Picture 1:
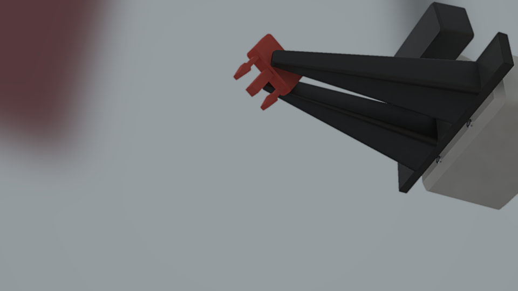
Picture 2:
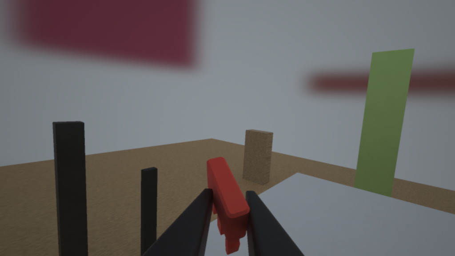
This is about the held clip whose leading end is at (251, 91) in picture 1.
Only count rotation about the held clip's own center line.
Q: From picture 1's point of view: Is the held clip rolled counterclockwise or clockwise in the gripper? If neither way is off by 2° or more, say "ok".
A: clockwise

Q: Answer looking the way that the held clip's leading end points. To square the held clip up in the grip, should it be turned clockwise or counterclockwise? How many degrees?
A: clockwise, 23°

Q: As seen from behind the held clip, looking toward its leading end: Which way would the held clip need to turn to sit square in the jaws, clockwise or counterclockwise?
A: clockwise

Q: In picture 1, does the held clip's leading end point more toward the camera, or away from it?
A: toward
